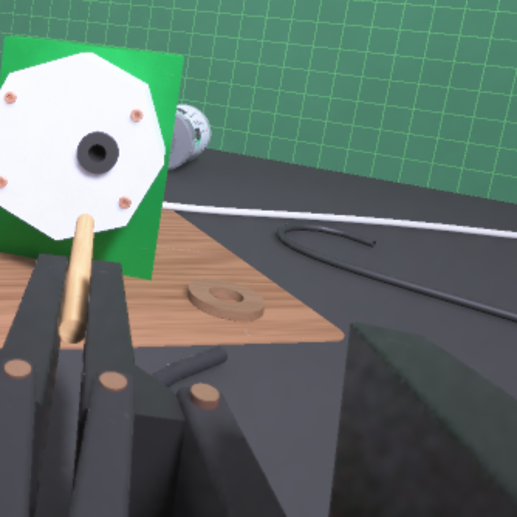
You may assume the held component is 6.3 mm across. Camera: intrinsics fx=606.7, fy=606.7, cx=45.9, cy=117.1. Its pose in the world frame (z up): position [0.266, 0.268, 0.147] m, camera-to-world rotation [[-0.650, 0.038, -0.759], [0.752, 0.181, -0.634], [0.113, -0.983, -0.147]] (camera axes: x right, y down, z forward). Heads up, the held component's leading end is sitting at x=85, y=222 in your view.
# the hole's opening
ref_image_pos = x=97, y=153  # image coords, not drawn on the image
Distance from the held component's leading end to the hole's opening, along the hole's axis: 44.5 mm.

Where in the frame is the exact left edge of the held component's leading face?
x=76, y=221

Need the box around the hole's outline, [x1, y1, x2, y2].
[88, 144, 106, 162]

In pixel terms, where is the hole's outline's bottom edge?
x=97, y=162

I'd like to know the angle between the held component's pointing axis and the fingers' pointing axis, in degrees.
0°

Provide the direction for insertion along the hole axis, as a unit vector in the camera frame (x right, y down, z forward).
[0.20, -0.12, 0.97]

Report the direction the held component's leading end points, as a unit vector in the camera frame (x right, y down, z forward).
[0.11, -0.20, 0.98]

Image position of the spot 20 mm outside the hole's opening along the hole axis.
x=90, y=162

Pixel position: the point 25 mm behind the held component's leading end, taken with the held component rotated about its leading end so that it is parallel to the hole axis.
x=73, y=245

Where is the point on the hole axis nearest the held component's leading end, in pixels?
x=81, y=176

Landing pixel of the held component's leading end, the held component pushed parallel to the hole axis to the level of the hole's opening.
x=100, y=191

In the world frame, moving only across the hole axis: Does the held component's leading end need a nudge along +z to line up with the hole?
Yes

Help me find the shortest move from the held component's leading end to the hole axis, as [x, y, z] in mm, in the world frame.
[1.6, -2.9, 15.6]

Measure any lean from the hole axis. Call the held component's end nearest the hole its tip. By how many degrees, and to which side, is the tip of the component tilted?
6° to the left

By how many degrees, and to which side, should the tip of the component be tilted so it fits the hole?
6° to the right

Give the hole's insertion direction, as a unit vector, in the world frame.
[-0.87, -0.49, 0.00]

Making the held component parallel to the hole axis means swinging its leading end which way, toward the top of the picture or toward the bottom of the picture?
Down

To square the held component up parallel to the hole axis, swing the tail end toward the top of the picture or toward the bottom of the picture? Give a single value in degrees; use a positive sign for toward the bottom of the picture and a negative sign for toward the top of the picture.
-4

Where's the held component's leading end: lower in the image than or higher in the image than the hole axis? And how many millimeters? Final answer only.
Lower, 15.9 mm

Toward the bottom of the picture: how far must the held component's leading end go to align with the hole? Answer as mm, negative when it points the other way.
-15.9
